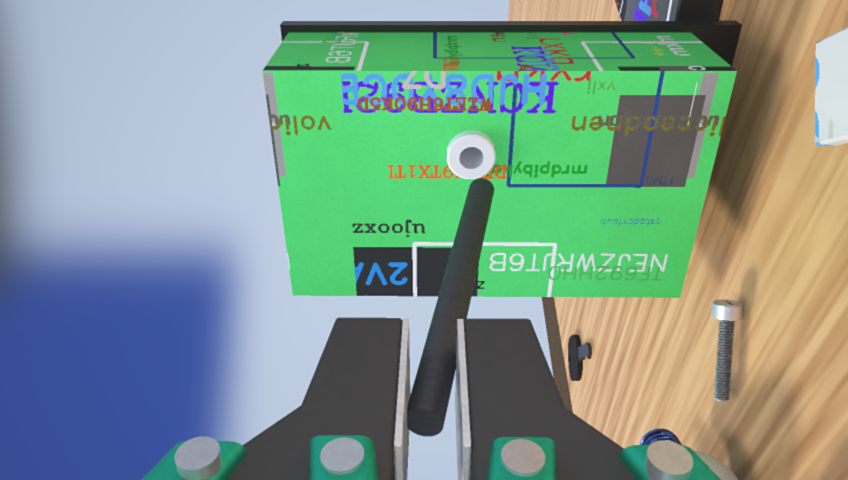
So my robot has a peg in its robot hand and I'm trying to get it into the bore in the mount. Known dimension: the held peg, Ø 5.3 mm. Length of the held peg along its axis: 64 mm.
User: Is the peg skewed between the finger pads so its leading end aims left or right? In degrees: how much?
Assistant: Right, 10 degrees

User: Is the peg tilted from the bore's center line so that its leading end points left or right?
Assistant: Right

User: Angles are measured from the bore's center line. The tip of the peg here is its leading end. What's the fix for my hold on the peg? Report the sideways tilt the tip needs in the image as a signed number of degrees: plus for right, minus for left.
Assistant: -10°

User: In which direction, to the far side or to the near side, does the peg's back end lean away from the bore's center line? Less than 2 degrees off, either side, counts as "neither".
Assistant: neither

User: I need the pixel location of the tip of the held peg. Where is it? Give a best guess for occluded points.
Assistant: [481, 189]

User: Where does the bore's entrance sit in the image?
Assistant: [471, 158]

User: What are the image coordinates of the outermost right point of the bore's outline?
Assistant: [483, 156]

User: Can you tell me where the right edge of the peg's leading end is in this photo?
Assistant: [494, 188]

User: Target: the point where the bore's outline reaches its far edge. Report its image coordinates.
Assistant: [472, 169]

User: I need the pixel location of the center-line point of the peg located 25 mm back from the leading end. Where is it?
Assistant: [464, 256]

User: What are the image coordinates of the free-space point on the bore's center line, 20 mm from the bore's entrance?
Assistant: [475, 198]

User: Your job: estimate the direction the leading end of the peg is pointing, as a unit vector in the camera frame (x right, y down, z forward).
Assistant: [0.19, -0.55, 0.82]

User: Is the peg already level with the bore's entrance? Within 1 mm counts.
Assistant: No

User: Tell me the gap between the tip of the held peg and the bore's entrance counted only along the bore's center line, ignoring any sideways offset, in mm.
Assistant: 20.2 mm

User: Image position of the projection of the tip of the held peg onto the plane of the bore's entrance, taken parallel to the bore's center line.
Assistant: [476, 149]

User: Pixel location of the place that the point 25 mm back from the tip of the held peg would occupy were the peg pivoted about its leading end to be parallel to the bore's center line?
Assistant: [489, 254]

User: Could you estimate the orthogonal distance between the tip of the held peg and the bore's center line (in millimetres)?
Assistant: 2.6 mm
